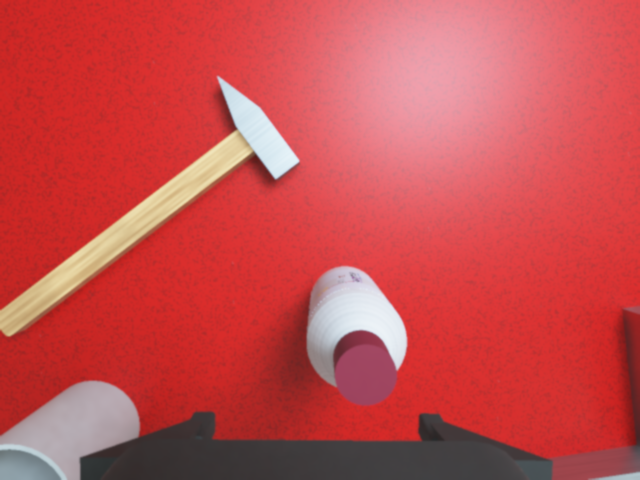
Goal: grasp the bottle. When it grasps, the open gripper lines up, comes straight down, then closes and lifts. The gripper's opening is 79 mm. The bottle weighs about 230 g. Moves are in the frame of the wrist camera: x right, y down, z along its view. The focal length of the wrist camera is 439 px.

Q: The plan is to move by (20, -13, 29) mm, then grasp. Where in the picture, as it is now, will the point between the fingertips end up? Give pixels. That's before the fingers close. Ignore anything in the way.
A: (362, 369)

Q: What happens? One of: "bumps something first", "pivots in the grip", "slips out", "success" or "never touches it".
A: success

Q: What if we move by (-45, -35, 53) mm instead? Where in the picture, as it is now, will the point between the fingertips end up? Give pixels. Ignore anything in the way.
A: (229, 310)

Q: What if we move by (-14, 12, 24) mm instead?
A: (285, 428)
